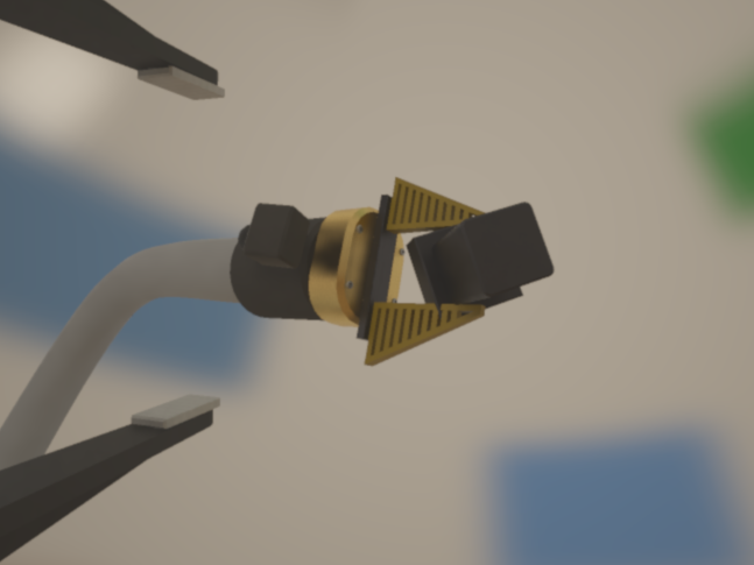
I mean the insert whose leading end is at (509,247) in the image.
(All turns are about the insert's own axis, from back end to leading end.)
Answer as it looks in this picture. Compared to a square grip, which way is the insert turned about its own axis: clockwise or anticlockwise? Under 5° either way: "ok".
Anticlockwise
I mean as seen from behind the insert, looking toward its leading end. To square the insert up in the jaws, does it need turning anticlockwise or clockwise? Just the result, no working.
Anticlockwise
